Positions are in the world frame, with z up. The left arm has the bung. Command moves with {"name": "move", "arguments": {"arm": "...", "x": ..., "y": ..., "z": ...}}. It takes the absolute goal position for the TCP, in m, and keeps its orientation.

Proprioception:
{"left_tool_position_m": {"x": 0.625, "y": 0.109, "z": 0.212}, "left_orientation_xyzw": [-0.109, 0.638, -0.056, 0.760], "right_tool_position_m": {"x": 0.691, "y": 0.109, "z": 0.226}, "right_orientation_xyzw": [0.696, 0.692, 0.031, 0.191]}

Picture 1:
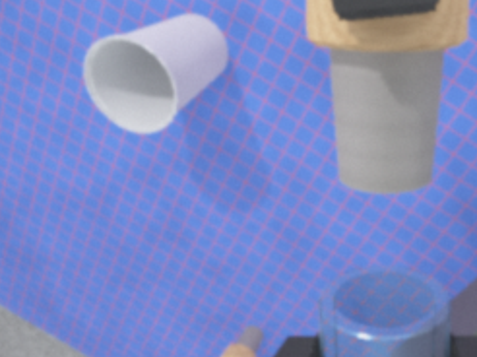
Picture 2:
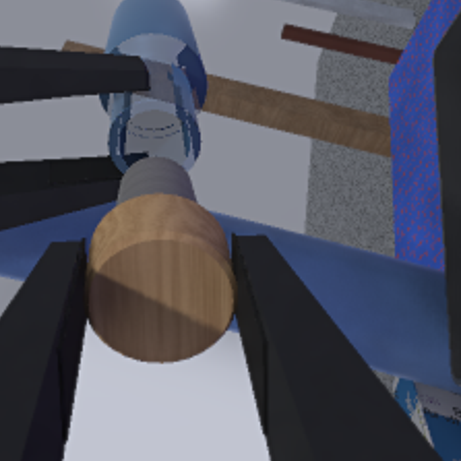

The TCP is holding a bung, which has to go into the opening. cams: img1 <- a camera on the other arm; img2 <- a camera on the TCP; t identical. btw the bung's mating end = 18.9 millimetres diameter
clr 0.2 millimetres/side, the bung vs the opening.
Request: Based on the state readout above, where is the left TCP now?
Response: {"x": 0.625, "y": 0.109, "z": 0.212}
